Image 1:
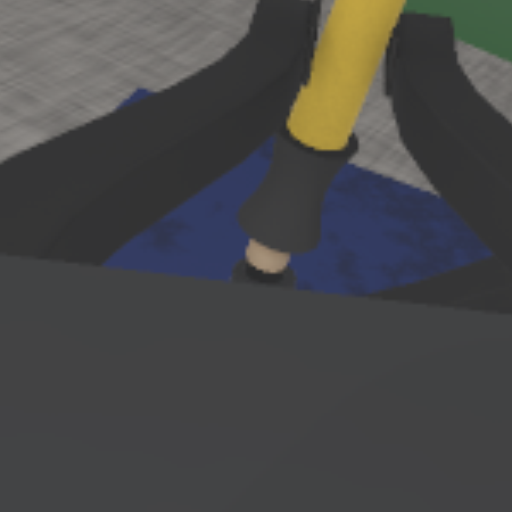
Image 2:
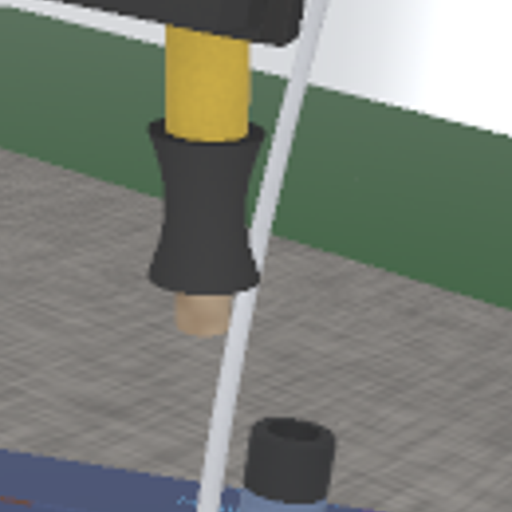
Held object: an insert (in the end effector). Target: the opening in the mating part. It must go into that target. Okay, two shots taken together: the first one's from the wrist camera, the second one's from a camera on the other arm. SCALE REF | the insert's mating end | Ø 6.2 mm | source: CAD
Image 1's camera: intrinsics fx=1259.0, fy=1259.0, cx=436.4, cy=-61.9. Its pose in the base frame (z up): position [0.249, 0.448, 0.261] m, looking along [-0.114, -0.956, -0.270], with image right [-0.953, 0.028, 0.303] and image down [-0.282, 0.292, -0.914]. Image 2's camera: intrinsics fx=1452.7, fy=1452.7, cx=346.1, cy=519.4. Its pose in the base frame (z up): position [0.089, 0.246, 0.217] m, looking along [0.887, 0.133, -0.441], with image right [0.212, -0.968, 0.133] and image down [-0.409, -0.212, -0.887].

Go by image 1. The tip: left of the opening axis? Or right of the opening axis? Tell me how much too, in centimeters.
Left, 0.03 cm
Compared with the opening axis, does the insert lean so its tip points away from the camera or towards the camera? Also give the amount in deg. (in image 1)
Away, 3°
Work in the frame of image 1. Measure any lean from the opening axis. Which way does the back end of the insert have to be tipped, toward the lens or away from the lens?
Away from the lens
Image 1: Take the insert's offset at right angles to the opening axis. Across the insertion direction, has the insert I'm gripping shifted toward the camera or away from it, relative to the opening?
It has shifted toward the camera.
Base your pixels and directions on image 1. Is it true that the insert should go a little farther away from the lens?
Yes
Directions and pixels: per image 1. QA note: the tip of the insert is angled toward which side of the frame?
Left
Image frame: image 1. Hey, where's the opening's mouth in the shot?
(265, 271)
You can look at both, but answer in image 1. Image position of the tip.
(265, 258)
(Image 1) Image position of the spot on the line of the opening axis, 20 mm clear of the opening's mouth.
(289, 156)
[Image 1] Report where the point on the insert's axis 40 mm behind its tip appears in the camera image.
(362, 20)
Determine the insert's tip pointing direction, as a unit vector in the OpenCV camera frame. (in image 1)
[-0.36, 0.88, 0.31]
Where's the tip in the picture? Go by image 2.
(203, 326)
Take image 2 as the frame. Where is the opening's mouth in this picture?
(294, 430)
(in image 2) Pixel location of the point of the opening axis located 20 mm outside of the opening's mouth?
(320, 256)
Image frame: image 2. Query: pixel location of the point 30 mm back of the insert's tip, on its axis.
(208, 50)
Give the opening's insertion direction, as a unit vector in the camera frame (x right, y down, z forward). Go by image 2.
[-0.16, 0.92, 0.36]
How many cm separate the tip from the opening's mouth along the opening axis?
0.96 cm
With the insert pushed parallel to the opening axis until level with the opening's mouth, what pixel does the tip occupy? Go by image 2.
(192, 407)
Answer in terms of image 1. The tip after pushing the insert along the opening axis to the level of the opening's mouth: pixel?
(253, 316)
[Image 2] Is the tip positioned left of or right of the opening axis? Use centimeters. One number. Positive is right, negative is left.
-1.18
